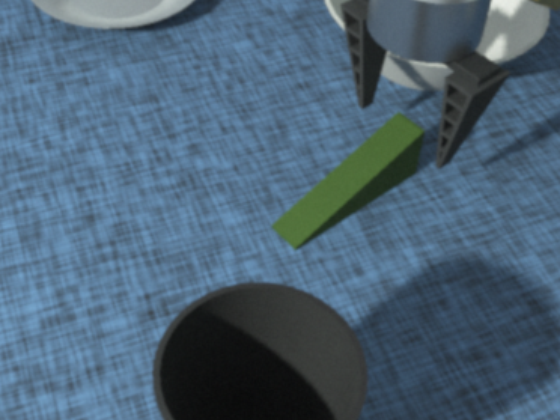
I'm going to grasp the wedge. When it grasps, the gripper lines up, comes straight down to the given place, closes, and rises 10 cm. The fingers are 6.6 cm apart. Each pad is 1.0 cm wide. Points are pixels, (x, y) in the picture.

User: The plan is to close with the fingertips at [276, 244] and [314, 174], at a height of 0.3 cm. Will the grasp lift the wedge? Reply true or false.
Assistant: false
